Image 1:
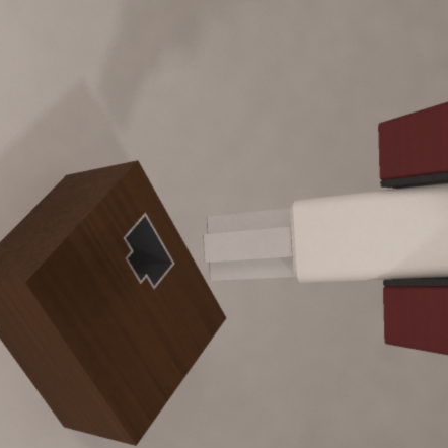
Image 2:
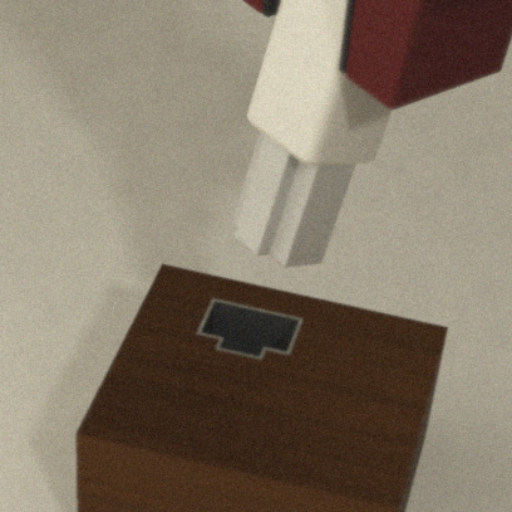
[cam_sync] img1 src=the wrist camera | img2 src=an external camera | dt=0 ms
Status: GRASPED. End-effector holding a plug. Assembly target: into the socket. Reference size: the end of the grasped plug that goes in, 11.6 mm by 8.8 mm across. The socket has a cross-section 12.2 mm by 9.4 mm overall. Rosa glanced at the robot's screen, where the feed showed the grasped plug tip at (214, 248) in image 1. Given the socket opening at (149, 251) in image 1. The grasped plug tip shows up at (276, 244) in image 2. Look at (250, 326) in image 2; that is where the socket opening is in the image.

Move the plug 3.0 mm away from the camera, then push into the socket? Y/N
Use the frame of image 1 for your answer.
No. That move goes the wrong way. Tilt the plug's rear end 17° toward the camera, pivoting on its tip. Twist it 39° counterclockwise, as seen from its rear end. Shift the plug 3.0 mm toward the camera. Then slide it straight in.
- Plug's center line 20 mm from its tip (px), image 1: (334, 239)
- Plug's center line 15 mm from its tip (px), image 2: (309, 141)
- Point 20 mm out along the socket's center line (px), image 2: (261, 206)
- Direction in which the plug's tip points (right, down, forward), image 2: [-0.28, 0.80, 0.53]
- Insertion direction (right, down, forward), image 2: [-0.08, 0.70, 0.71]
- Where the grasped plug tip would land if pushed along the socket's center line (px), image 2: (268, 319)
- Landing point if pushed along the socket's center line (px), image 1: (159, 251)
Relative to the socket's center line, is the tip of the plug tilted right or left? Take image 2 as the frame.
Left
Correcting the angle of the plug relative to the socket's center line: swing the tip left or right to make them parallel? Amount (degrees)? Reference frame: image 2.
11° right
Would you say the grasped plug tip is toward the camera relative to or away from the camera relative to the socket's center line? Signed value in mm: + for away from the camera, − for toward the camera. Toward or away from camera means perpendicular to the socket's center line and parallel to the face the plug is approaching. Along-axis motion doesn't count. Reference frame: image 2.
1.8
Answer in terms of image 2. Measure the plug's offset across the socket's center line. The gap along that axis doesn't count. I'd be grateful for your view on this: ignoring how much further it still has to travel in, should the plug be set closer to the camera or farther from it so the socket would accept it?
closer
